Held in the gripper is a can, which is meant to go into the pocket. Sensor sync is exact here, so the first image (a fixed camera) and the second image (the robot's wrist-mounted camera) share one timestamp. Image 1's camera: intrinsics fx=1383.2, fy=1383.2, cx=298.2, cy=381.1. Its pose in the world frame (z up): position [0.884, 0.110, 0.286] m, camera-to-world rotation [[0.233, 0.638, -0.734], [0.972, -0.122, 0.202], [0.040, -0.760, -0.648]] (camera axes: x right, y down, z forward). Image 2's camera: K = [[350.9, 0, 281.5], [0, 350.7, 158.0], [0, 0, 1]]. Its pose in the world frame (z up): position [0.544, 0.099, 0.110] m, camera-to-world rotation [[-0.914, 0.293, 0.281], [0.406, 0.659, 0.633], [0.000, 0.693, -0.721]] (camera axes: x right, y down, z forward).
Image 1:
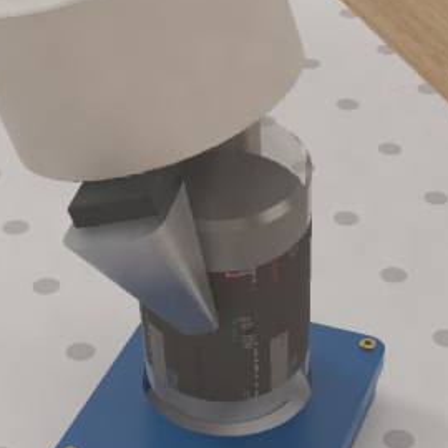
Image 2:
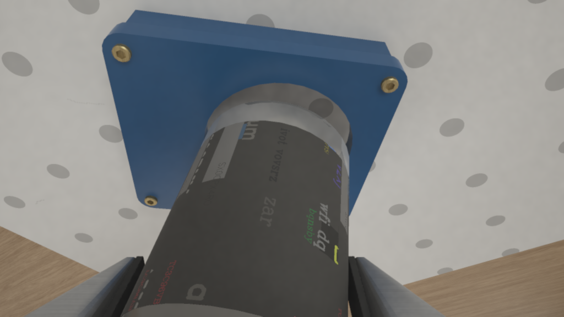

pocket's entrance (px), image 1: (228, 378)
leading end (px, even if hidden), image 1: (227, 365)
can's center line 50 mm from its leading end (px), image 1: (222, 239)
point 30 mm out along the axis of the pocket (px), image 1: (228, 297)
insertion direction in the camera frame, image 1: [-0.04, 0.76, 0.65]
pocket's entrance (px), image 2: (278, 146)
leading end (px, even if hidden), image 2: (276, 157)
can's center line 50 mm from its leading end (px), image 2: (243, 304)
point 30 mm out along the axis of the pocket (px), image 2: (277, 217)
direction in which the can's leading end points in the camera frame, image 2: [0.14, -0.68, 0.72]
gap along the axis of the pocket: 5.2 mm
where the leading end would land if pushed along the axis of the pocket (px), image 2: (276, 146)
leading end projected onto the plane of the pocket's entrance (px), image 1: (227, 379)

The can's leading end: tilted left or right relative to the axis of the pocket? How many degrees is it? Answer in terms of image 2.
right, 8 deg

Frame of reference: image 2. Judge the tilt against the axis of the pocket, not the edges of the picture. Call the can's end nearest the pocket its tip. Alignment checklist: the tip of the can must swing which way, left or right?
left

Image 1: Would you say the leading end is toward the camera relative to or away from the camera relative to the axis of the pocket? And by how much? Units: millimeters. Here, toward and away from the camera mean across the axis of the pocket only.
toward, 0.5 mm

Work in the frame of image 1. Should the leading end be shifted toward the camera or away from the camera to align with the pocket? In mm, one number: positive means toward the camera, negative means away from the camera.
-0.5
